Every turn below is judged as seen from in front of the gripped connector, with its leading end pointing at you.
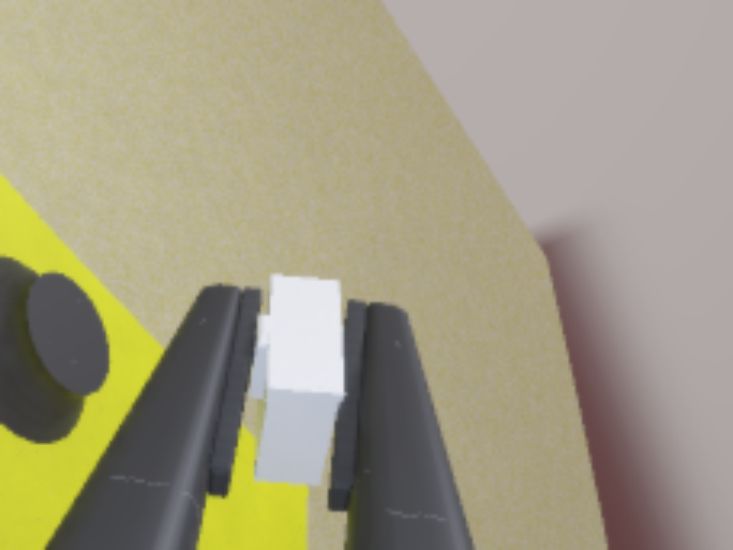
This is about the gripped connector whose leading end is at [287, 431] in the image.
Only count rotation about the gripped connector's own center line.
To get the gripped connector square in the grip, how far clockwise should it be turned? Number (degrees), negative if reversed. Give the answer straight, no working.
-5.0
